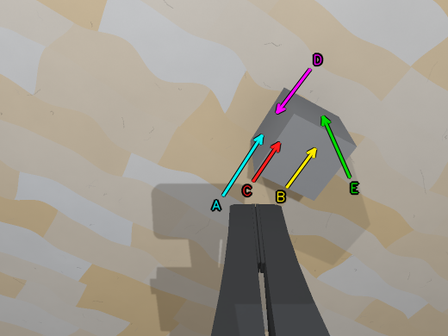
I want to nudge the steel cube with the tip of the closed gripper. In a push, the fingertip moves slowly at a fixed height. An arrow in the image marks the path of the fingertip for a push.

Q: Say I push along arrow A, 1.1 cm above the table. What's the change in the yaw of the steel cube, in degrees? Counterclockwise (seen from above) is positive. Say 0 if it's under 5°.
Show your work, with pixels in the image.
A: The push goes from (223, 195) to (261, 136).
In the image, it goes mostly up.
The center of mass is at (298, 143). Projected to the push's height, it's at (296, 135).
The push's line passes left of the center of mass.
Pushing up, left of the center of mass, turns it clockwise.
Answer: -18
